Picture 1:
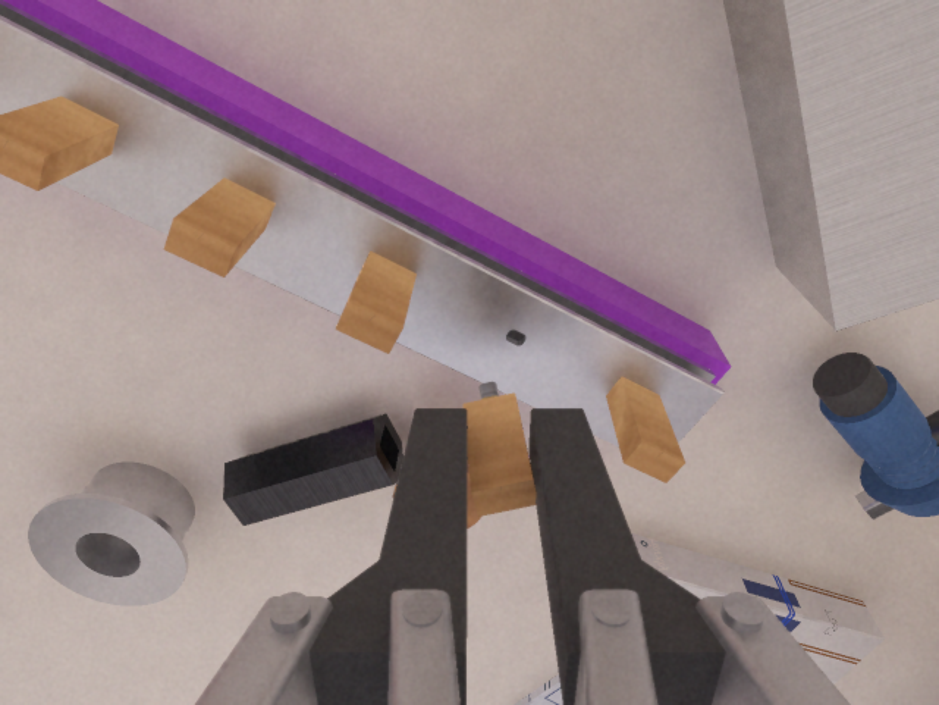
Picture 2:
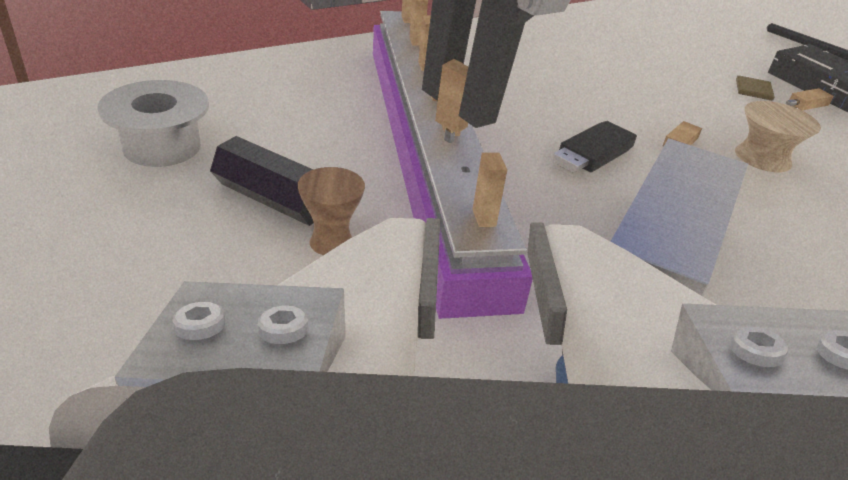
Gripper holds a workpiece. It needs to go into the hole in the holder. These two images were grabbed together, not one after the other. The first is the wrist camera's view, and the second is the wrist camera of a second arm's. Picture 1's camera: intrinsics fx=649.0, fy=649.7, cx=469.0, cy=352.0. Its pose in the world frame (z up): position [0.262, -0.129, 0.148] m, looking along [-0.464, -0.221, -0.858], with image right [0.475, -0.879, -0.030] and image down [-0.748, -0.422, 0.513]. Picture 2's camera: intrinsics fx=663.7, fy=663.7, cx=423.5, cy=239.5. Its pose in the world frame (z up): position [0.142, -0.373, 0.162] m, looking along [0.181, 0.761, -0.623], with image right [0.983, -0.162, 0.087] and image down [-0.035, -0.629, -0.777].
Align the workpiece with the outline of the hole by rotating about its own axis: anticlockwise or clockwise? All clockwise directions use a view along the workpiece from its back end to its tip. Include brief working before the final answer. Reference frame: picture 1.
Across its tip, its midline runs from (479, 389) to (497, 385)
Matched to the hole, that would run from (480, 384) to (496, 390)
So it's rolled about 41° anticlockwise
=> Clockwise

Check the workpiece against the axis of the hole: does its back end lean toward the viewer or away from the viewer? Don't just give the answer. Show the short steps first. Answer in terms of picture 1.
Tip at (488, 387)
30 mm back along its center line: (505, 497)
If it were straight, that would be at (487, 489)
The difference has a component of 8.9 px away from the viewer
At about 4.54 px/mm, that's 8.9 / 4.54 = 2.0 mm
Its back end leans asin(2.0 / 30) = 4° that way, so its tip points toward the viewer
=> Away

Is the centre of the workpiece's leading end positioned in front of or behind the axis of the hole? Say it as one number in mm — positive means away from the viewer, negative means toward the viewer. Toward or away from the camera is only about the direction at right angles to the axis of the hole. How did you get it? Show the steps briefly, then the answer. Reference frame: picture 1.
Picture 1: tip at (488, 387), hole at (516, 337)
Picture 2: tip at (448, 140), hole at (465, 169)
Let g be the gap along the axis, d the offset away from picture 1's camera, and s the offset to the right in picture 1
s ≈ -6.0 mm
In picture 1 it looks 9.7 mm out along the axis: 0.49 g + 0.87 d + 0.04 s = 9.7
In picture 2 it looks 9.8 mm out along the axis: 0.85 g - 0.39 d - 0.36 s = 9.8
Solving: g = 11.3 mm, d = 5.1 mm
=> +5.1

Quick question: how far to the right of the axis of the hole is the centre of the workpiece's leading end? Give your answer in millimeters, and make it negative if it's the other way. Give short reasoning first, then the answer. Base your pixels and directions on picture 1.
Tip at (488, 387), hole at (516, 337)
Gap along the axis ≈ 11.4 mm
Pushed straight in, it lands at (488, 358)
Its miss has a component of 28.0 px to the left
Scale that way ≈ 4.63 px/mm
Offset = 28.0 / 4.63 = 6.0 mm
=> -6.0

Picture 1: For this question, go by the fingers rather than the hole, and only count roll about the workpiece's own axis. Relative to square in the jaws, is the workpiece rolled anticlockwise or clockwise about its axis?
Anticlockwise
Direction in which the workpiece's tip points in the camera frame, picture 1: [-0.07, -0.56, 0.82]
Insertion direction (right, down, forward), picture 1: [0.03, -0.51, 0.86]
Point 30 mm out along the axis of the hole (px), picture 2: (476, 97)
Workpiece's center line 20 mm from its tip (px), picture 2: (456, 94)
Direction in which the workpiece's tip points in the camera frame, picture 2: [-0.10, 0.70, 0.71]
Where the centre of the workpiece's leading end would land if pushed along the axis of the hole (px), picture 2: (445, 166)

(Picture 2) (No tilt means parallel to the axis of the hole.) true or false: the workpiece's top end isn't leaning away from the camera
true
